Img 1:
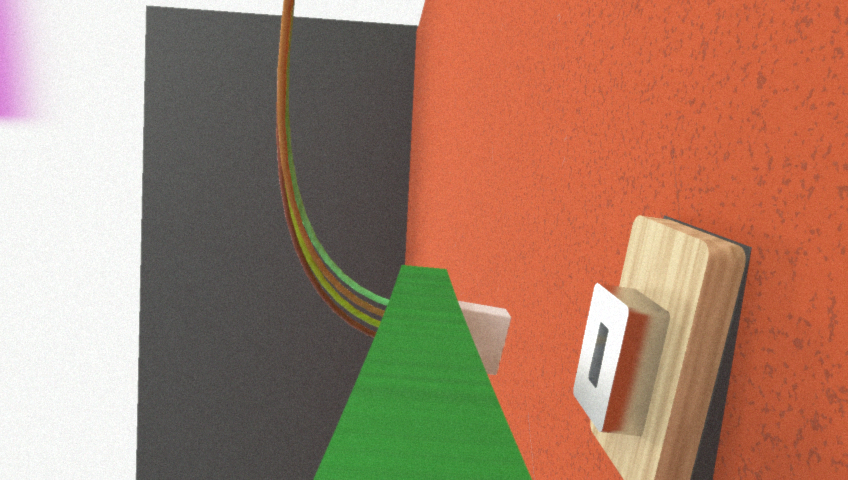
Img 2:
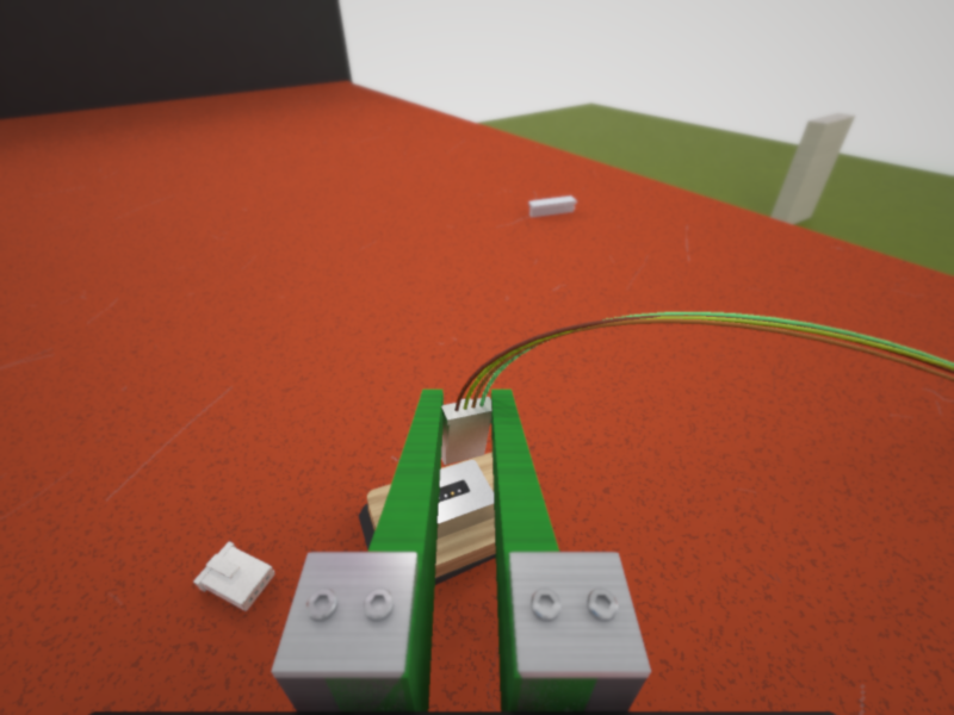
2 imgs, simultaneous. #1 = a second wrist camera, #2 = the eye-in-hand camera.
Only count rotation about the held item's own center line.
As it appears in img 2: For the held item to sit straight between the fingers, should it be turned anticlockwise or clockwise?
clockwise
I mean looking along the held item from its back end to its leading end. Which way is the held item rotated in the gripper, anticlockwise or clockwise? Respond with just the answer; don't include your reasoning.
anticlockwise
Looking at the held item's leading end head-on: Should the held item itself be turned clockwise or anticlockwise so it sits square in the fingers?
anticlockwise
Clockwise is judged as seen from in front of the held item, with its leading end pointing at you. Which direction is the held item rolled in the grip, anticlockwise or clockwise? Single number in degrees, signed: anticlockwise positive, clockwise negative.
-22
